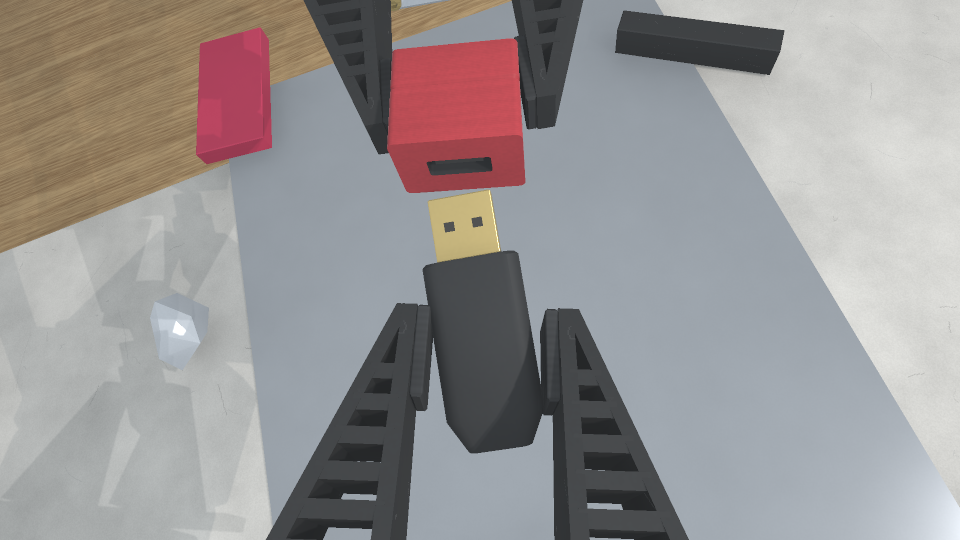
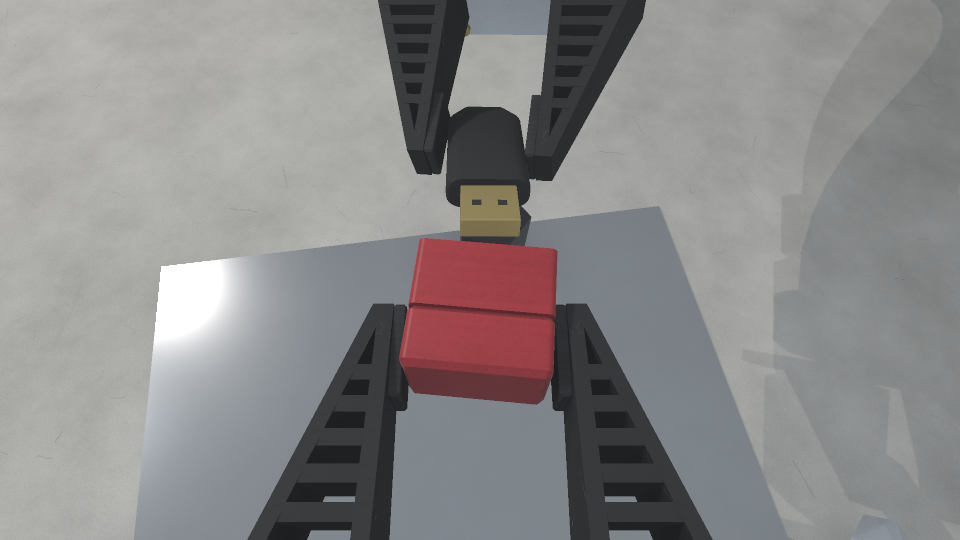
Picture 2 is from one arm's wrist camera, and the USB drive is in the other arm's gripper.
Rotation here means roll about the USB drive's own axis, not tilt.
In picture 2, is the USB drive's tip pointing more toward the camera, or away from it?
toward
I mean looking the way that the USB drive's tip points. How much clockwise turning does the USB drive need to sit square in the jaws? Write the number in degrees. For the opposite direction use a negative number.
4
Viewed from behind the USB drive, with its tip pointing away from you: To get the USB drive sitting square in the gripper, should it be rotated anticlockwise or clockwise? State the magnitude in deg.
clockwise, 4 degrees
